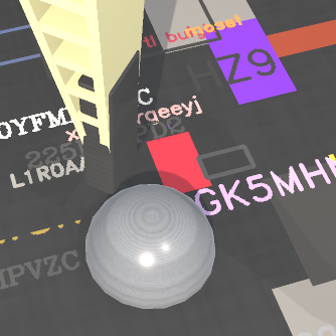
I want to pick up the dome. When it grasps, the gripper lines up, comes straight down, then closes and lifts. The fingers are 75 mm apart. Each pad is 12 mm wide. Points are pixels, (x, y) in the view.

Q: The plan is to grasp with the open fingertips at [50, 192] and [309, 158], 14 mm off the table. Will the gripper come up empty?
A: Yes.
